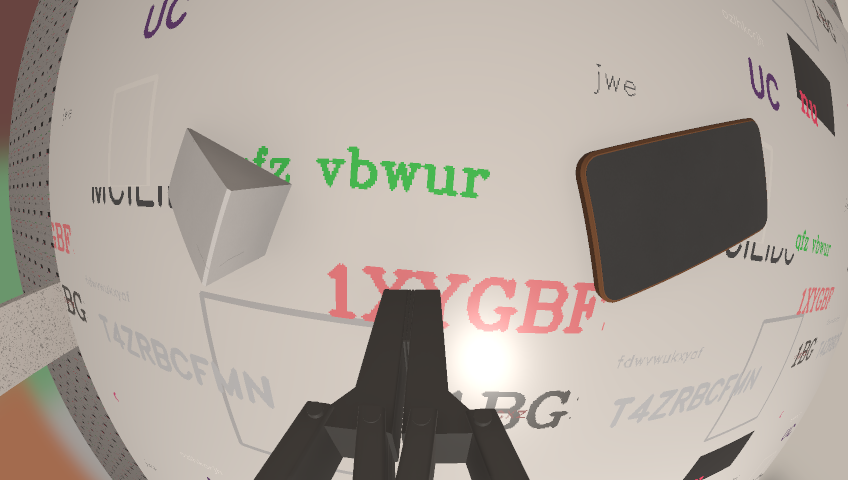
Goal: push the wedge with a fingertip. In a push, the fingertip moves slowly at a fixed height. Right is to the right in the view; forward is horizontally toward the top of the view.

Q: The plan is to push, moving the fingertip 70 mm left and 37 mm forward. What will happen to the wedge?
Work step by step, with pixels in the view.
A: The push goes from (412, 310) to (251, 221).
In the view, it goes mostly left.
The center of mass is at (217, 200).
The push's line passes through the center of mass.
Pushing left, through the center of mass, slides it with almost no turn.
Answer: It slides along with almost no turn.
